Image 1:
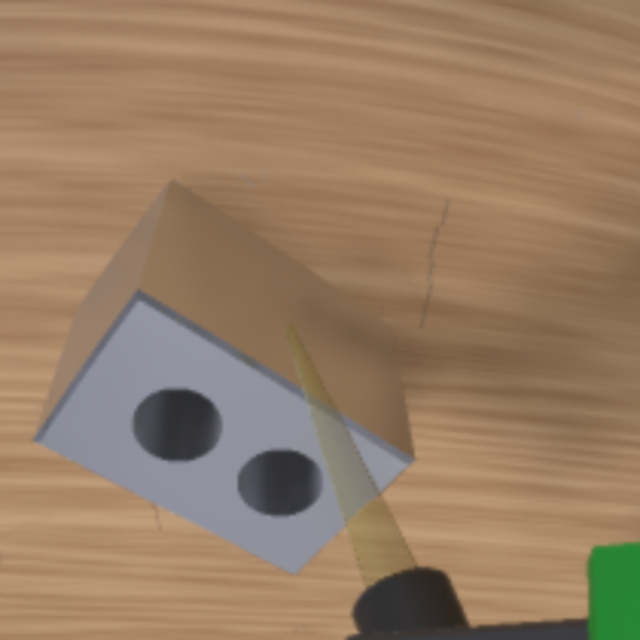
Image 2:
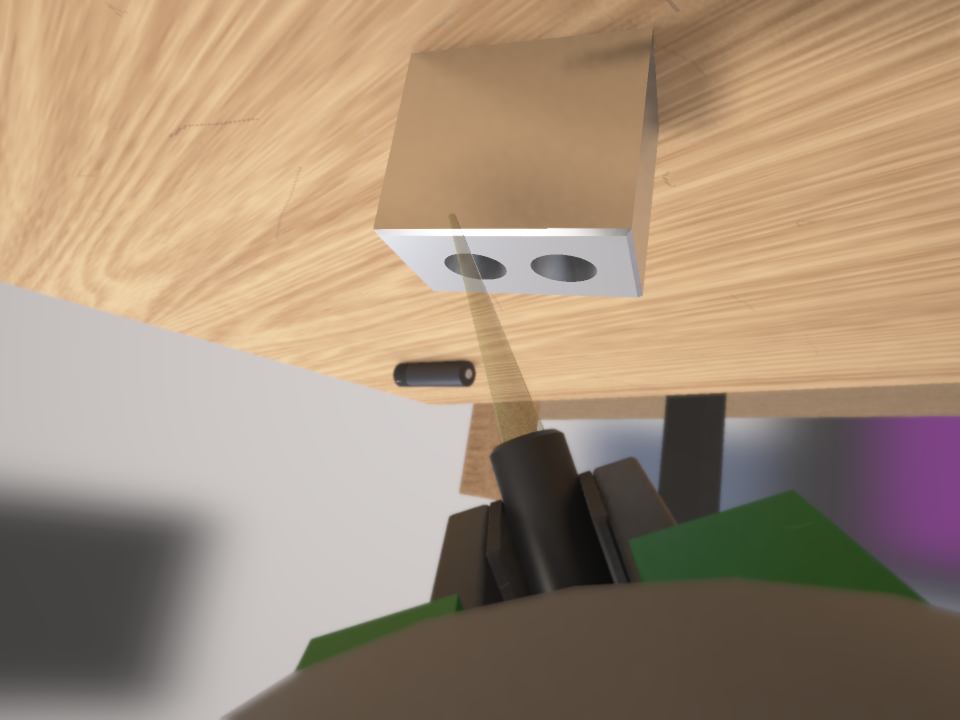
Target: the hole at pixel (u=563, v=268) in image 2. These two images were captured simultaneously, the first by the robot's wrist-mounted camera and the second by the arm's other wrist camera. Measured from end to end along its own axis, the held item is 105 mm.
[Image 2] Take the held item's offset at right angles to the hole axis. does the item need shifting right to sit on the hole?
yes
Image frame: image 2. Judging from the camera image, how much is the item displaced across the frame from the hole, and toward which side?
23.9 mm toward the left
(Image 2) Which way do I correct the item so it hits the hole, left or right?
right
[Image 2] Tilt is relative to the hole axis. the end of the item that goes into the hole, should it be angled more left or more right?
right
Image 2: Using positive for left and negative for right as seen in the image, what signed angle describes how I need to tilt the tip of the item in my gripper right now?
-26°
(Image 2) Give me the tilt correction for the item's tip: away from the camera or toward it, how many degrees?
Toward the camera, 4°
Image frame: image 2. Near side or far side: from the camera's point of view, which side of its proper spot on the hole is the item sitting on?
Near side
